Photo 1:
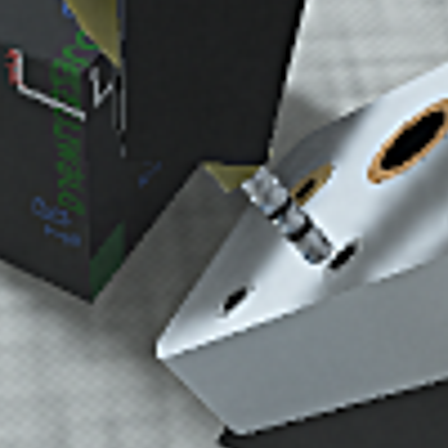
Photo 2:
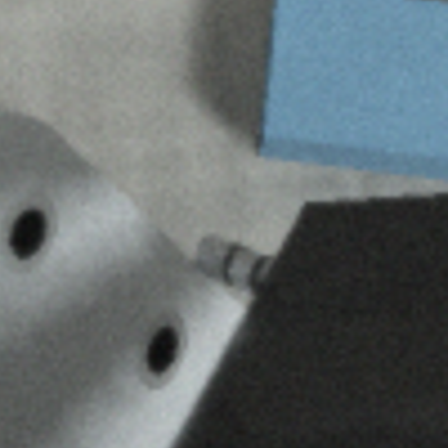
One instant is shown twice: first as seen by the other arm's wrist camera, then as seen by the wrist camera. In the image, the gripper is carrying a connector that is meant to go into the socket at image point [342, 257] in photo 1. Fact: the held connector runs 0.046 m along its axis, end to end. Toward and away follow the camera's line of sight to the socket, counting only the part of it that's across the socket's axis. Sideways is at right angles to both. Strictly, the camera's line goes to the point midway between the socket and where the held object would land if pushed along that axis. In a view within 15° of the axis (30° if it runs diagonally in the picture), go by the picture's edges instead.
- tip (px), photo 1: [324, 257]
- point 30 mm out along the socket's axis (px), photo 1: [177, 84]
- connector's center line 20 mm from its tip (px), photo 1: [214, 131]
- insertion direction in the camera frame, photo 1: [0.68, 0.69, 0.25]
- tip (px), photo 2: [204, 252]
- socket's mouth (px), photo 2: [162, 350]
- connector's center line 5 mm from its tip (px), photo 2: [241, 267]
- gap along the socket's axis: 5.2 mm
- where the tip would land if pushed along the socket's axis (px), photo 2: [165, 237]
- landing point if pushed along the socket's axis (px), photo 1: [353, 287]

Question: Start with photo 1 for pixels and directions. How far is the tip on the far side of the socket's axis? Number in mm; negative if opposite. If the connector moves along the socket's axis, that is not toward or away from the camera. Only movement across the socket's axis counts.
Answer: -10.1

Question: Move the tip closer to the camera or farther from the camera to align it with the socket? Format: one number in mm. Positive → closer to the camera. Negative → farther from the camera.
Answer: -10.1

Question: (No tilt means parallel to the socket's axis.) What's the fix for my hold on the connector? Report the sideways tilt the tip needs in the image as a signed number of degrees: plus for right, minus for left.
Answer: 2.4°

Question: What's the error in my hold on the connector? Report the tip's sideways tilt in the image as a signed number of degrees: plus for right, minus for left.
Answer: -2.4°
